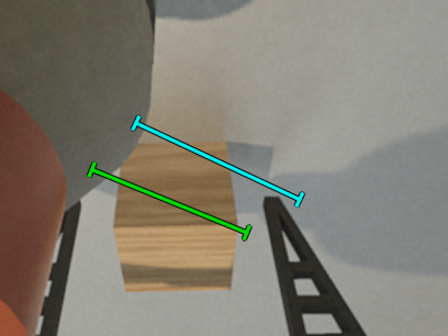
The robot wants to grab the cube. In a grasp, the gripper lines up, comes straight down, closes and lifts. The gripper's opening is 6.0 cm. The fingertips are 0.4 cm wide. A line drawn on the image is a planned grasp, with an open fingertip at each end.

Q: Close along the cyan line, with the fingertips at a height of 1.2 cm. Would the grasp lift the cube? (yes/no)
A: no
